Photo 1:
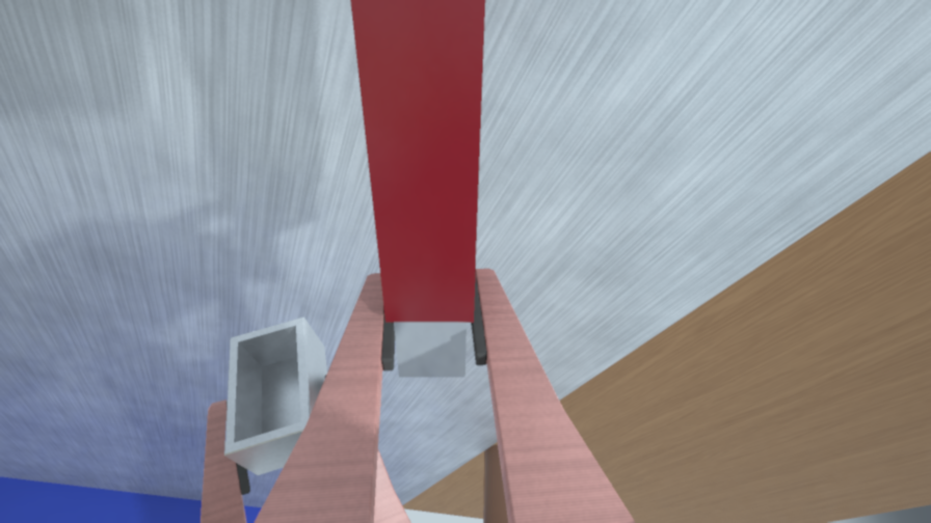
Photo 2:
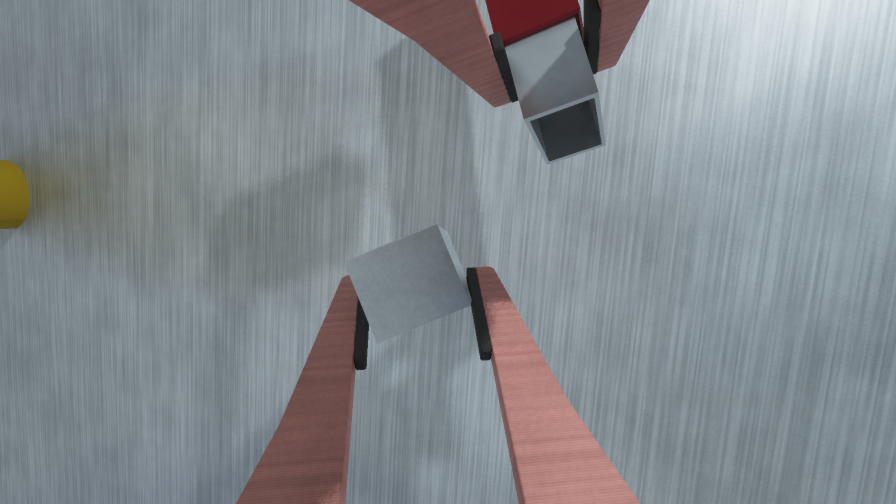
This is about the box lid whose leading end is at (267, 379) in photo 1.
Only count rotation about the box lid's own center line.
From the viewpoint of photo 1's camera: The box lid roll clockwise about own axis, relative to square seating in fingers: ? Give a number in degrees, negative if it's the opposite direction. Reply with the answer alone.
8
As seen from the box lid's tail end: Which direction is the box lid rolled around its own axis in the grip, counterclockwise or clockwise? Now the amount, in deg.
Counterclockwise, 8°
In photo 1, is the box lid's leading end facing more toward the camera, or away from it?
Toward
